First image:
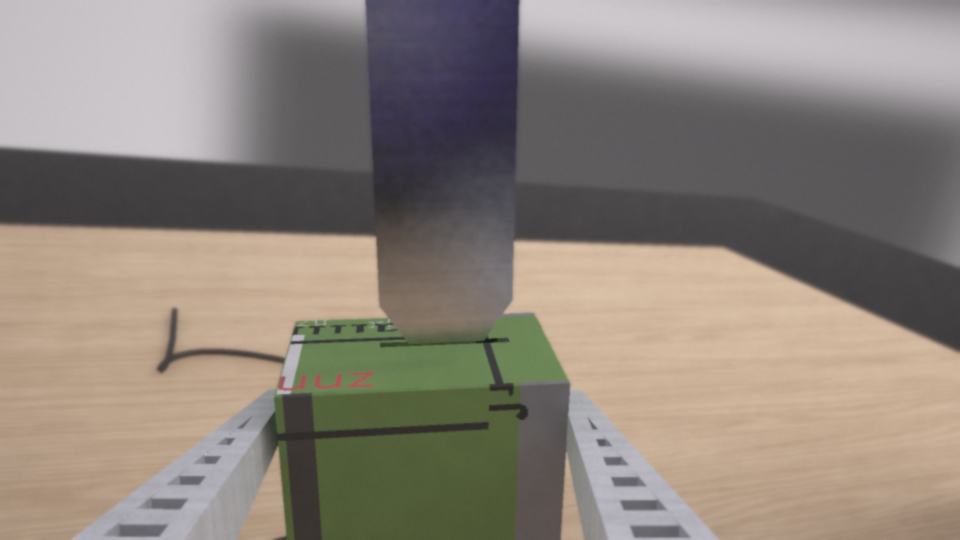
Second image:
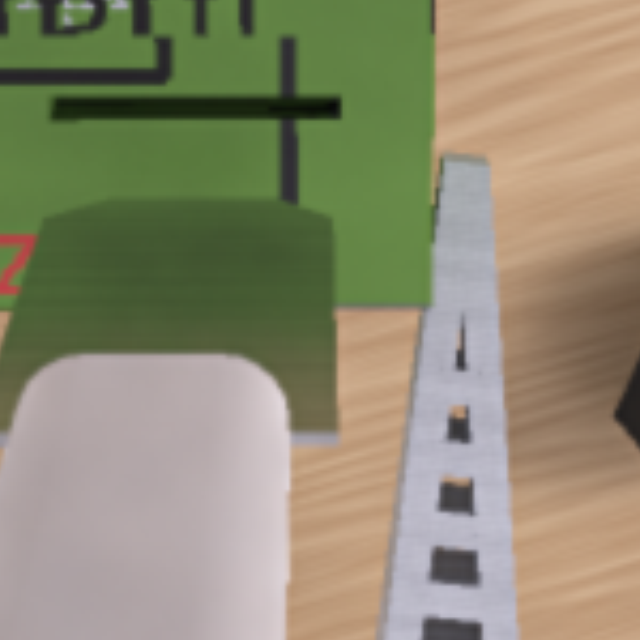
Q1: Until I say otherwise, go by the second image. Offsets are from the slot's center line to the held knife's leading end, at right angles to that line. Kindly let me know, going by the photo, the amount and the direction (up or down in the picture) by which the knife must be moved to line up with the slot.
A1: Up, 7.4 mm
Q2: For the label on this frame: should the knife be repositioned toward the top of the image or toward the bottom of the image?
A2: Top
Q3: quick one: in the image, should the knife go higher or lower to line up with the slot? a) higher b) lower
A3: a
